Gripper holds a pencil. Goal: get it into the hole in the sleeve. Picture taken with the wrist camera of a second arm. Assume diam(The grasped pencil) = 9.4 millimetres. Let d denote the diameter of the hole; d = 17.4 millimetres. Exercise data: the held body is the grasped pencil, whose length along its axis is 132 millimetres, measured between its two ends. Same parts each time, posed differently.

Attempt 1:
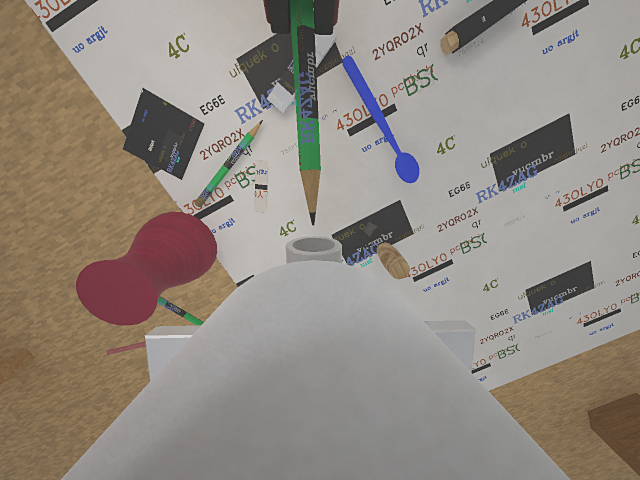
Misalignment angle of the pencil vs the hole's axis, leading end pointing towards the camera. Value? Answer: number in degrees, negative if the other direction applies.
10
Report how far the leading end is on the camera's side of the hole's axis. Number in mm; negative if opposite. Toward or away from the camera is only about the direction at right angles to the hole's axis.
-2
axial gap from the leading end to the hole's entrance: 7 mm

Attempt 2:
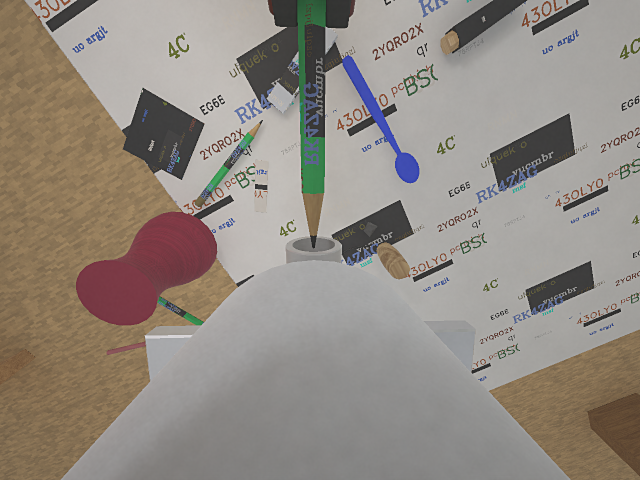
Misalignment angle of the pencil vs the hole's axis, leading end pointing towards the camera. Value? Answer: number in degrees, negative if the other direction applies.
0
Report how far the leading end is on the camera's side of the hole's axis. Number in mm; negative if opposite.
5
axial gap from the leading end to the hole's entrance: 0 mm

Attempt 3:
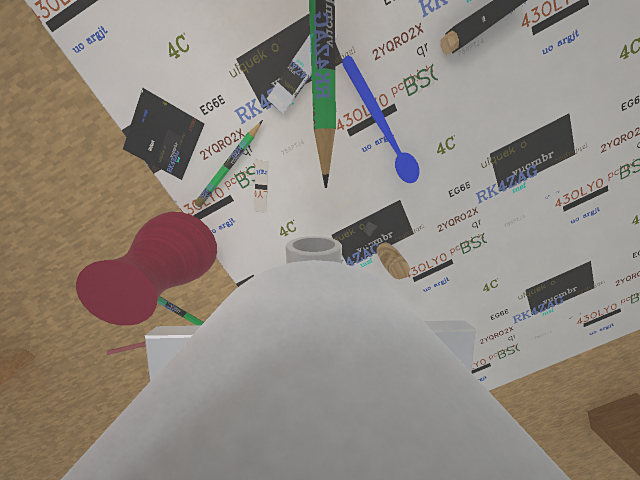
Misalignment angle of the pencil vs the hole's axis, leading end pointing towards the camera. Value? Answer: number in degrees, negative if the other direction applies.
0
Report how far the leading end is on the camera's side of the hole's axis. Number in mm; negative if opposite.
-5
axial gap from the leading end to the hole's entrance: 22 mm
